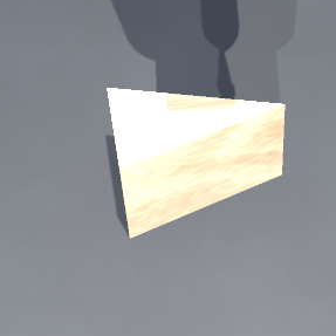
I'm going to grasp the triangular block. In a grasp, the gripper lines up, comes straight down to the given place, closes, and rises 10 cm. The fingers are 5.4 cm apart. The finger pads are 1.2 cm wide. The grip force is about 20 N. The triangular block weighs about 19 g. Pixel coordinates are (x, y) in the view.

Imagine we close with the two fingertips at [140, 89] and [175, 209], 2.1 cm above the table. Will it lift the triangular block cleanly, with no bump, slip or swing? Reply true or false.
true
